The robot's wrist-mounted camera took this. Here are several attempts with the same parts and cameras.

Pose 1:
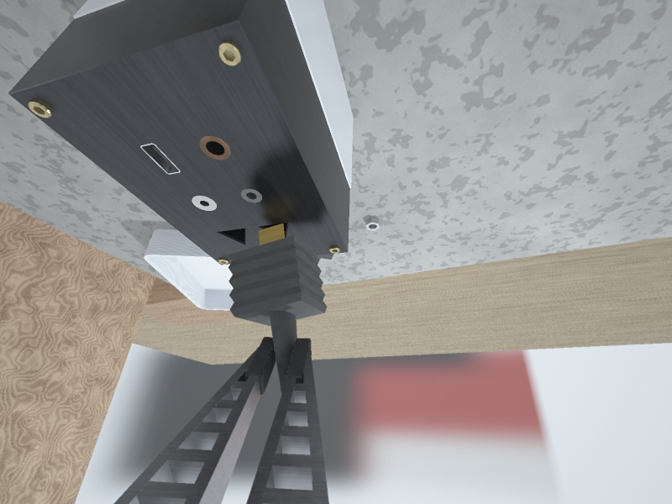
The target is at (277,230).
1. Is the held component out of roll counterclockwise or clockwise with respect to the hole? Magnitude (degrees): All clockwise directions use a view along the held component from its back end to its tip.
counterclockwise, 1°
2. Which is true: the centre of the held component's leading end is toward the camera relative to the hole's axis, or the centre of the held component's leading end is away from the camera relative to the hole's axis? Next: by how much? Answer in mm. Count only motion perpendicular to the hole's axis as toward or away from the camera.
toward, 3 mm
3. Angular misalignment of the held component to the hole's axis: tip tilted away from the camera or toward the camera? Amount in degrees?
toward, 4°
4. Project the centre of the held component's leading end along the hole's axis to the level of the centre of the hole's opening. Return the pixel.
(275,226)
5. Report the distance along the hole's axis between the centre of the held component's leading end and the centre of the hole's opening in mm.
2 mm

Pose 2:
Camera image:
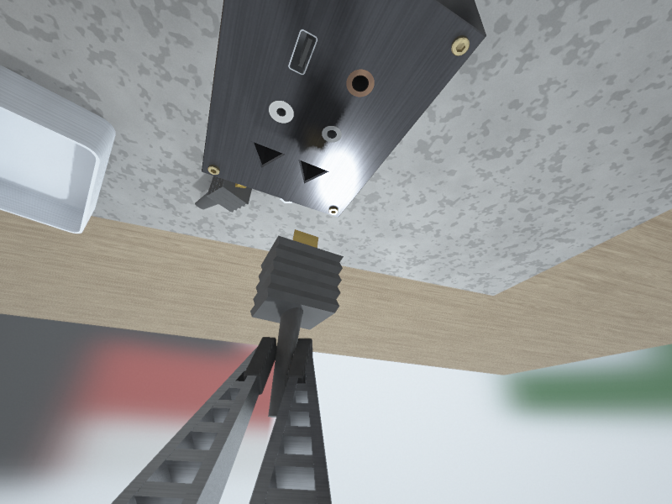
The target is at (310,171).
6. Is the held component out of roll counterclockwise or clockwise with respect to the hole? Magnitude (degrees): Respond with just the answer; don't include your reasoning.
0°
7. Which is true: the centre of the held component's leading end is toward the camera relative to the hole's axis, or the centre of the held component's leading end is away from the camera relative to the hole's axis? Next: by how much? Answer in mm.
away, 14 mm
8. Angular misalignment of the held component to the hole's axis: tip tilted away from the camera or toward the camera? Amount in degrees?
away, 1°
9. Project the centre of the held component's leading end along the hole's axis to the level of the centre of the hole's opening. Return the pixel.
(309,191)
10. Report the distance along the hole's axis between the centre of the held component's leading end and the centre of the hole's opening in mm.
28 mm

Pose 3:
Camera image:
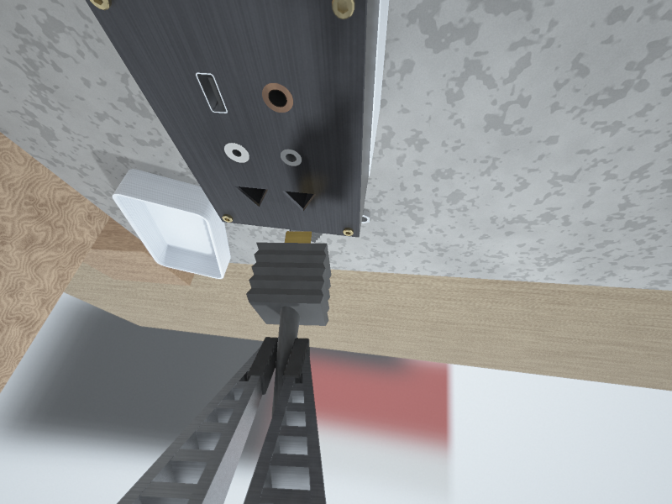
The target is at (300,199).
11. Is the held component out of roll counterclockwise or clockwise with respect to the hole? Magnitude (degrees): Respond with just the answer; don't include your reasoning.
0°
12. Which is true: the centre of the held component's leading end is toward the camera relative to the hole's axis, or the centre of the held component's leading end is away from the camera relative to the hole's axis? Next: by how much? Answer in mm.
away, 12 mm
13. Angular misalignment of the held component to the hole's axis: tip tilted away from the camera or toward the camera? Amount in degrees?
away, 2°
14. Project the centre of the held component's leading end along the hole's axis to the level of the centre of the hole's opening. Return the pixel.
(304,216)
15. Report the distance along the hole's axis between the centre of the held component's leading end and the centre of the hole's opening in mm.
11 mm

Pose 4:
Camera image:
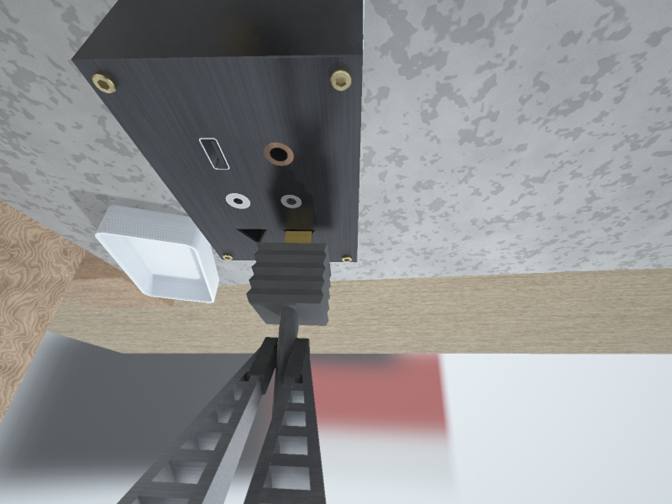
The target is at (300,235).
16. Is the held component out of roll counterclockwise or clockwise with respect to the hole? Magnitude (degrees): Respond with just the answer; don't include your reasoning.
0°
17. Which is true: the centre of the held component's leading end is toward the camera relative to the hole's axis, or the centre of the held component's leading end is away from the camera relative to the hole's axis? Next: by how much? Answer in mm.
0 mm
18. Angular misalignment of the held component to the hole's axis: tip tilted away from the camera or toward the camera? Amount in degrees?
0°
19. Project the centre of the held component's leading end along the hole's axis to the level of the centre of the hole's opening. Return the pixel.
(300,235)
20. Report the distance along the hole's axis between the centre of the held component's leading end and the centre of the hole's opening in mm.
0 mm

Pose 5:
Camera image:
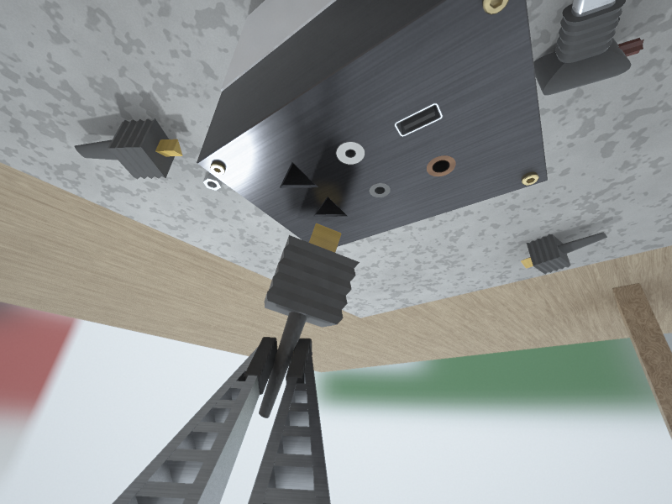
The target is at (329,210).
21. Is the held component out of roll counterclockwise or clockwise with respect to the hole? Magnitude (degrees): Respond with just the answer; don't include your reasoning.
counterclockwise, 39°
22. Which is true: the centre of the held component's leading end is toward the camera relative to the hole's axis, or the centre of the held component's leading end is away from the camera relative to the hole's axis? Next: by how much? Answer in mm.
away, 6 mm
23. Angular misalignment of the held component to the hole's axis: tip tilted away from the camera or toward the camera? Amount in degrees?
toward, 11°
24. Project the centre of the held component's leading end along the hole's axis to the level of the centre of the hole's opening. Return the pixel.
(327,219)
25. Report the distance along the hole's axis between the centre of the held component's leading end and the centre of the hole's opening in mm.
6 mm

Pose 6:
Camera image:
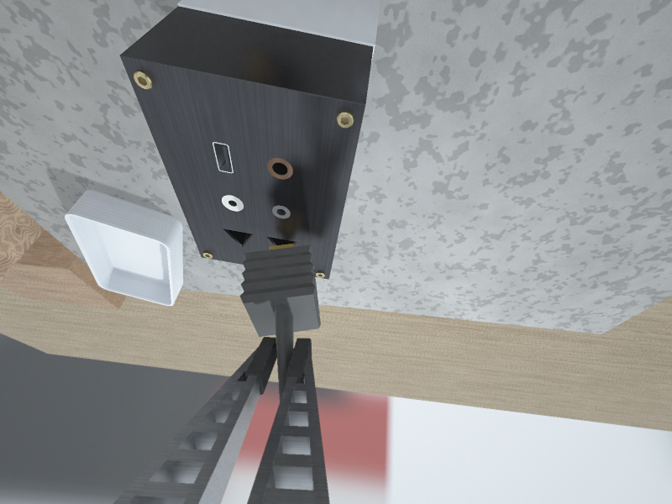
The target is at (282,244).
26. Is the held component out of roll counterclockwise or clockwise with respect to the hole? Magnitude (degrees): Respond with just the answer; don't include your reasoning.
counterclockwise, 9°
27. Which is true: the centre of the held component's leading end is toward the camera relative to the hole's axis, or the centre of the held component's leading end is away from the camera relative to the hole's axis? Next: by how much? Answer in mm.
toward, 2 mm
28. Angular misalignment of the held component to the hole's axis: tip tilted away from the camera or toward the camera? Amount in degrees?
away, 10°
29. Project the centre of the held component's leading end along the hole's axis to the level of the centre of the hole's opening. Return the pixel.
(284,242)
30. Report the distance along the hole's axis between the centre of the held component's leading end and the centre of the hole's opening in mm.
4 mm
